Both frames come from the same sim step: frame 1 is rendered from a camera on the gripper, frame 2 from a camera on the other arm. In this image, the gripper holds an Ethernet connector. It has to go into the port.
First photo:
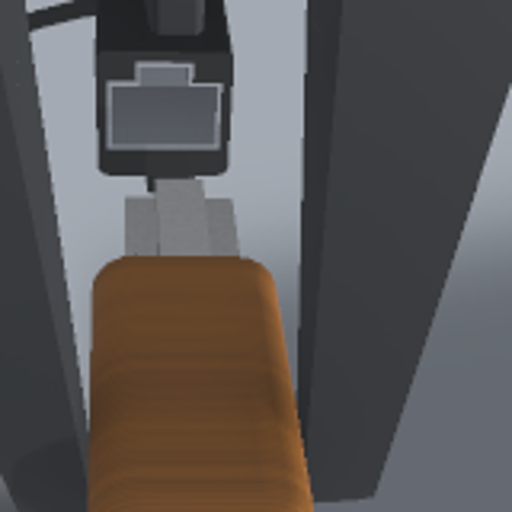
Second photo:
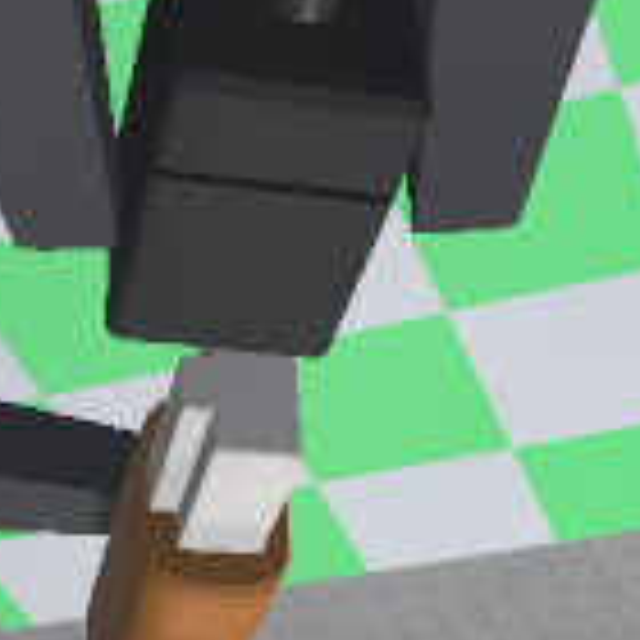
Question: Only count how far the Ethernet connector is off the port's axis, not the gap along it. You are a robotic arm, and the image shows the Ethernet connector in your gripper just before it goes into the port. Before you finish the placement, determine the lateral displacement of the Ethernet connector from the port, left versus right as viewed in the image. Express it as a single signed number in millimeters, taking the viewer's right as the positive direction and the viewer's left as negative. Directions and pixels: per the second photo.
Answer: +5.7 mm
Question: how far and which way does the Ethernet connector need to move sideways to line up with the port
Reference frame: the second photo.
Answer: 5.7 mm left
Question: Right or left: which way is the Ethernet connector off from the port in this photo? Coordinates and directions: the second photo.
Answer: It's off to the right.
